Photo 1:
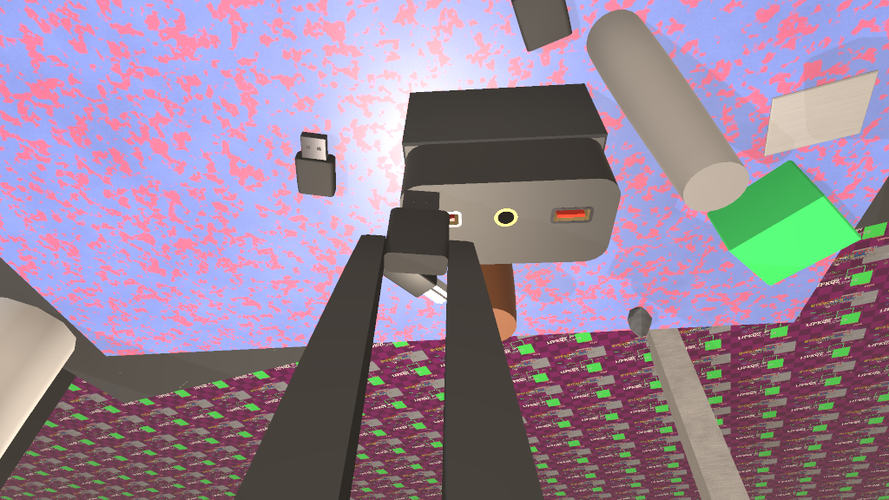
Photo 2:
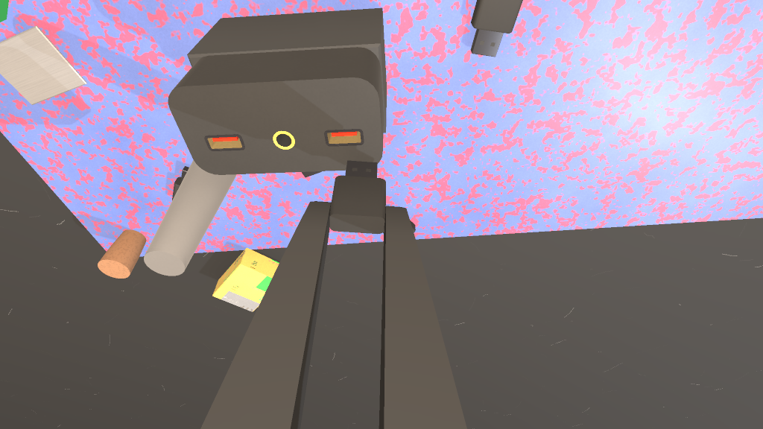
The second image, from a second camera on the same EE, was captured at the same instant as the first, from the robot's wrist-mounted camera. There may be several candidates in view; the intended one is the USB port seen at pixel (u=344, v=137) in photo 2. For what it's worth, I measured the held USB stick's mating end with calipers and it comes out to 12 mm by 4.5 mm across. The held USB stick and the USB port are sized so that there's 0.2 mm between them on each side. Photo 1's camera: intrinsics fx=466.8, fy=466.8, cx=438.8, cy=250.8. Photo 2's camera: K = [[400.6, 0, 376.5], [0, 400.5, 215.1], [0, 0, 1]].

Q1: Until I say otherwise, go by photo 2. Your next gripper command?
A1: Twist the held USB stick 8 deg counterclockwise, as seen from its rear end. Move the held USB stick 8.2 mm left and 10.8 mm closer to the camera. Then push it straight in.
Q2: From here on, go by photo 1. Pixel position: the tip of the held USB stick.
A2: (421, 195)
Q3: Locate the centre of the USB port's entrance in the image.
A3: (441, 219)
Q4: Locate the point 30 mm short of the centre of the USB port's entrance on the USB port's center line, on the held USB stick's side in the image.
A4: (438, 280)
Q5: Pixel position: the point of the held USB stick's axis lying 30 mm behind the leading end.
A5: (416, 257)
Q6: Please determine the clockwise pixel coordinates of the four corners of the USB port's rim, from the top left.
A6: (423, 215), (458, 213), (458, 224), (424, 225)
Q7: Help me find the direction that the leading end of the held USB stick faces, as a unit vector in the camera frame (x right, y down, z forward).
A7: [0.03, -0.69, 0.72]
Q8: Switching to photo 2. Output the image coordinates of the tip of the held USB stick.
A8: (362, 165)
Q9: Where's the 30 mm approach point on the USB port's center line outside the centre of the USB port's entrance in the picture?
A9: (336, 188)
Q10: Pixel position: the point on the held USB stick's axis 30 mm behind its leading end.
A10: (357, 218)
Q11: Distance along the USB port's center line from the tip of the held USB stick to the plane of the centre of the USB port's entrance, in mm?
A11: 1.6 mm
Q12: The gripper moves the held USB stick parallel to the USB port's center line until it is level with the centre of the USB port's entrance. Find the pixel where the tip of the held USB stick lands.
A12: (362, 163)
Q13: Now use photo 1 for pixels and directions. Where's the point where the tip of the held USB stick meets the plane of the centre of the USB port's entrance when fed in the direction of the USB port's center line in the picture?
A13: (422, 193)
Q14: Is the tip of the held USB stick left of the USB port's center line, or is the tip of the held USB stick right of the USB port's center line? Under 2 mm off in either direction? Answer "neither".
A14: Left
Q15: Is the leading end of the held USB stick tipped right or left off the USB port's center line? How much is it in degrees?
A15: 0 deg
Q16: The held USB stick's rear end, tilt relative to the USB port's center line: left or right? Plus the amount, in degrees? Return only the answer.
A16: 0 deg
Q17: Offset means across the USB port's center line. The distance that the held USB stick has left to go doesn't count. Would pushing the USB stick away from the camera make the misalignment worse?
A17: No
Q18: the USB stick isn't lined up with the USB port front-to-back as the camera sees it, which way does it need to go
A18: back, away from the camera
